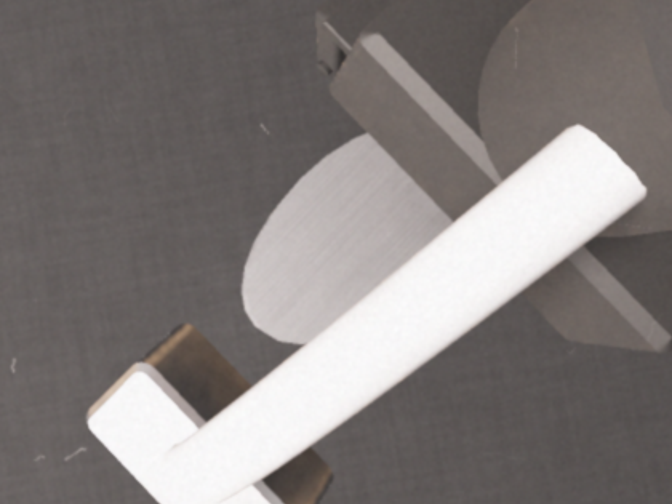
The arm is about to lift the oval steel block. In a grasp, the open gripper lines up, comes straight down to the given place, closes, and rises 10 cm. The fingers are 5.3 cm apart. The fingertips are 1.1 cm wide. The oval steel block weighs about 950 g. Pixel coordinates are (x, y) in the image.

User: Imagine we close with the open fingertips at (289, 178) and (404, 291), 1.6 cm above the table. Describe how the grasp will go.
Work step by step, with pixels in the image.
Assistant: Way in: clear.
The fingers overlap it by 2.4 cm from their tips.
Width at the pads: 4.6 cm
Once gripped, the pads press on it head-on.
Weight: about 950 g
Center of mass: (346, 236), 0.2 cm horizontally from the middle of where it's gripped
The pads can hold that.
Answer: It's held firmly, and lifts cleanly.
